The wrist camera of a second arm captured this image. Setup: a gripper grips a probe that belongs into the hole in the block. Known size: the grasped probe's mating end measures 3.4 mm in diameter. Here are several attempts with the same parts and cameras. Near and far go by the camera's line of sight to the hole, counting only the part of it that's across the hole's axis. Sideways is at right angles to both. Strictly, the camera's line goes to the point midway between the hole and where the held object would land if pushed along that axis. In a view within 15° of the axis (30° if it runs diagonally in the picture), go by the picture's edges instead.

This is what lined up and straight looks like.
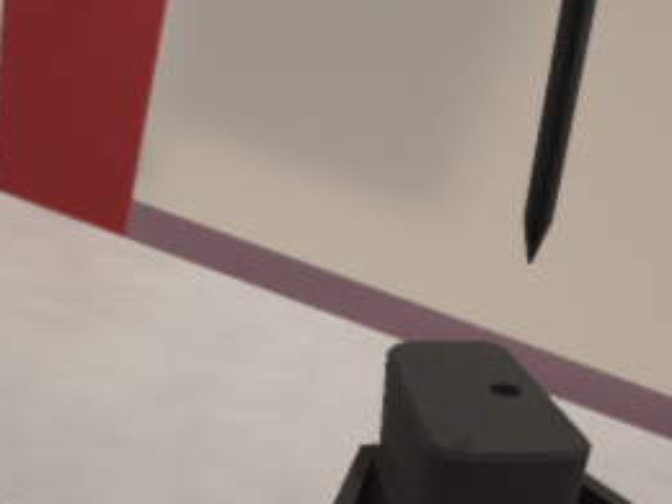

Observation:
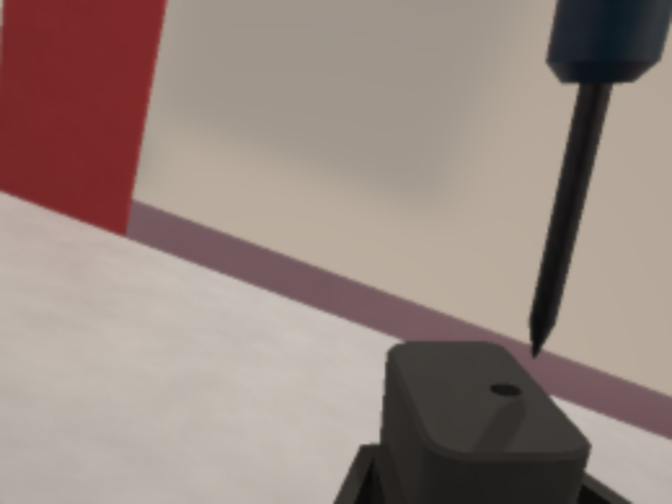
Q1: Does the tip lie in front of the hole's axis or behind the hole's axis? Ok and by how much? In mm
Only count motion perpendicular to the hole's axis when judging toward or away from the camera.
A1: Behind, 2 mm

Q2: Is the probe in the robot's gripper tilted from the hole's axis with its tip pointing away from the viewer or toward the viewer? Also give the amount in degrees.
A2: Away, 1.9°
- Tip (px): (534, 357)
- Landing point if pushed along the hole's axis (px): (527, 387)

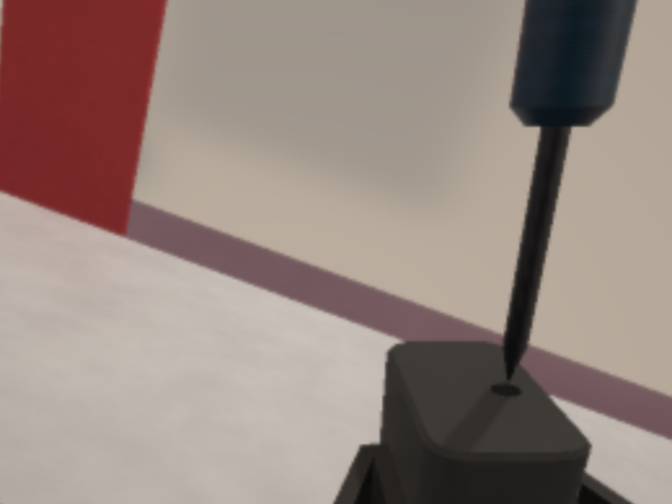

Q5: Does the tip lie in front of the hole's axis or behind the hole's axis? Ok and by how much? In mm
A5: Behind, 4 mm

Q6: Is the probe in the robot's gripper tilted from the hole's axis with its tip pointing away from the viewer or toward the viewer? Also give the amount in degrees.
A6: 0.0°
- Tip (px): (508, 379)
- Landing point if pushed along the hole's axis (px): (508, 380)

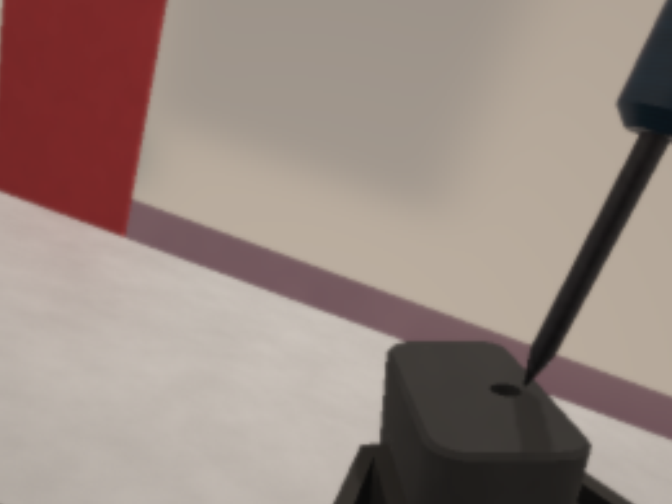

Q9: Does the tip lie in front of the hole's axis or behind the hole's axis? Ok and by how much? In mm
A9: Behind, 1 mm

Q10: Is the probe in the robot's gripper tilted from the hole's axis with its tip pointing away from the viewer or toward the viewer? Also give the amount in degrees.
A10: Toward, 7.5°
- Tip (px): (524, 385)
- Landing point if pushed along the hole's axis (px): (524, 388)

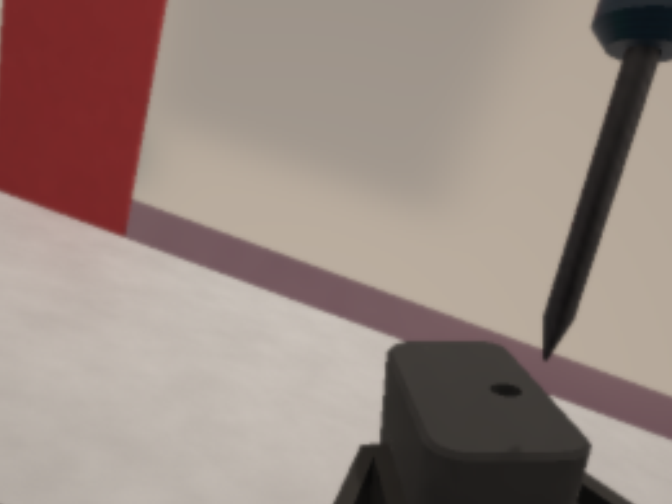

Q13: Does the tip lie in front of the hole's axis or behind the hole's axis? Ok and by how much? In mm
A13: In front, 9 mm

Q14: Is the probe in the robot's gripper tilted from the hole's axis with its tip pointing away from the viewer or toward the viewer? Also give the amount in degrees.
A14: Toward, 14.2°
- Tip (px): (544, 360)
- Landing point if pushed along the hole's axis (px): (531, 421)
